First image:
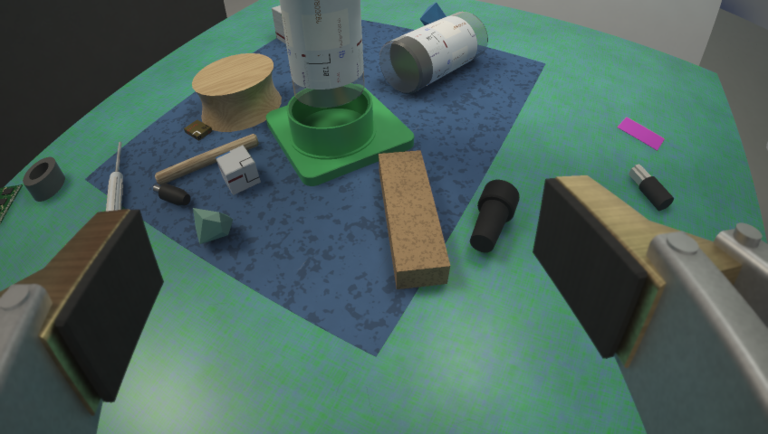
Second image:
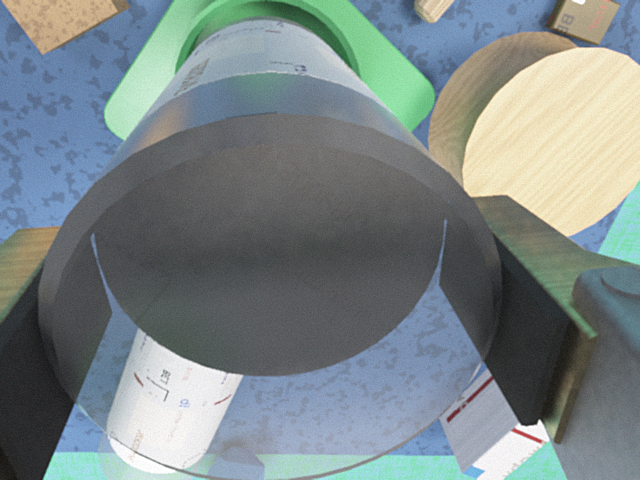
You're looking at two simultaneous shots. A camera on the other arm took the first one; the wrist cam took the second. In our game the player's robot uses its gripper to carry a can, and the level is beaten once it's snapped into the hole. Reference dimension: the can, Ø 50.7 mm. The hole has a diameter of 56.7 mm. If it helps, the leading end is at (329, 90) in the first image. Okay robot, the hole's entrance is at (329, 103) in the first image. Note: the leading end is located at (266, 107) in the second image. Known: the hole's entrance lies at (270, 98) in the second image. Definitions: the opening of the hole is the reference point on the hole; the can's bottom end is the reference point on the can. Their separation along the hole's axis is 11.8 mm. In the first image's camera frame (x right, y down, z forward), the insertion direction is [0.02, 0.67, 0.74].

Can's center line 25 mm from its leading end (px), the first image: (326, 59)
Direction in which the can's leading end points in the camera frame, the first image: [0.02, 0.67, 0.74]
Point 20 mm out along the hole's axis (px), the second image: (271, 114)
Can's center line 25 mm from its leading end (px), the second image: (268, 131)
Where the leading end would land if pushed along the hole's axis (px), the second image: (265, 98)
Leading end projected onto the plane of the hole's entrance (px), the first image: (331, 103)
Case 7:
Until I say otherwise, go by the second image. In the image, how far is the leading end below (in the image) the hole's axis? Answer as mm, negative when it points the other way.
0.0
